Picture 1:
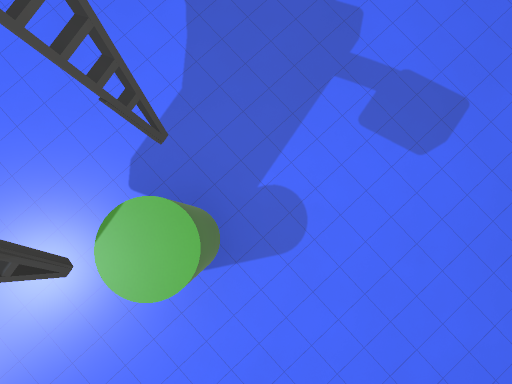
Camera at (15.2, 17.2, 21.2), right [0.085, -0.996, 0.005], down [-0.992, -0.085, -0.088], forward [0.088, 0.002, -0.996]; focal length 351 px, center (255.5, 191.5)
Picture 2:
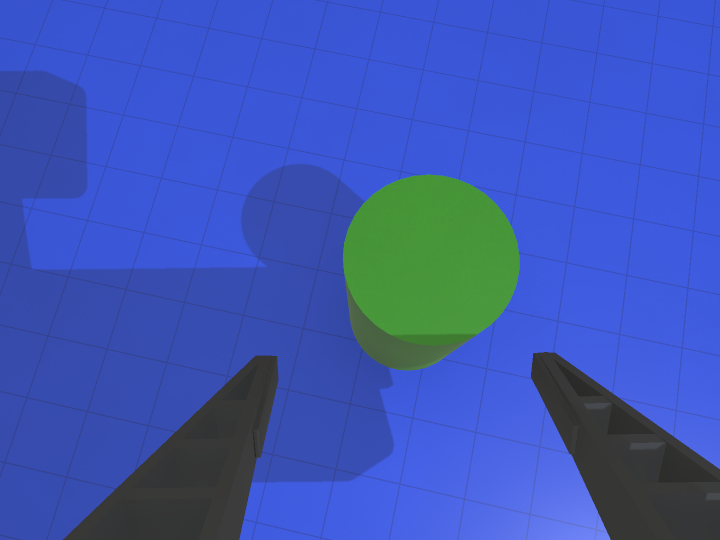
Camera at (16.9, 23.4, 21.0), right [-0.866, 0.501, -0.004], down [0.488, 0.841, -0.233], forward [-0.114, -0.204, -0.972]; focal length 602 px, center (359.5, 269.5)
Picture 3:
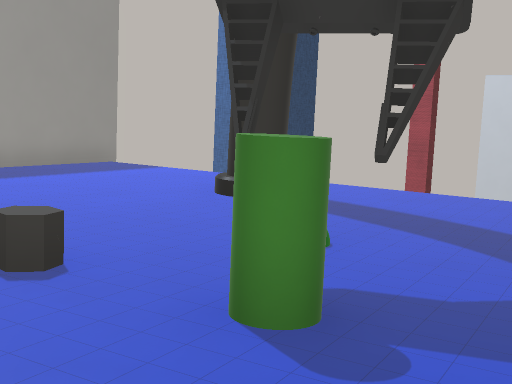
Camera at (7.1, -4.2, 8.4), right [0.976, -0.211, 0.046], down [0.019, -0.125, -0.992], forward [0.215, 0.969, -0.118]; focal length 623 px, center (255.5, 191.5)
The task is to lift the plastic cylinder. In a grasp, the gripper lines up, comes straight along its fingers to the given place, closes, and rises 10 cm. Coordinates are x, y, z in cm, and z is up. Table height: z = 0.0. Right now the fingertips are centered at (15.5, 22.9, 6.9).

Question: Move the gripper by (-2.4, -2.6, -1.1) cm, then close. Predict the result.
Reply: It's held firmly, and lifts cleanly.
